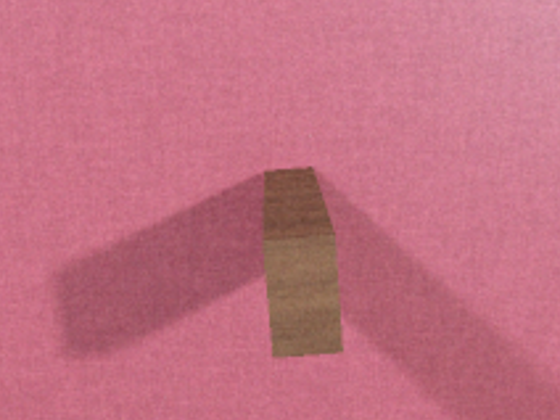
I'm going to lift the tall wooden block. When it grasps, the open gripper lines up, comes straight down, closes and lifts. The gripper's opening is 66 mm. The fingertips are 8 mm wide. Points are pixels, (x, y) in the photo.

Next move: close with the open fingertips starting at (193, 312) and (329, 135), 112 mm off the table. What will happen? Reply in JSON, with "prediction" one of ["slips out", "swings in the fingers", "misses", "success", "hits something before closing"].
{"prediction": "slips out"}
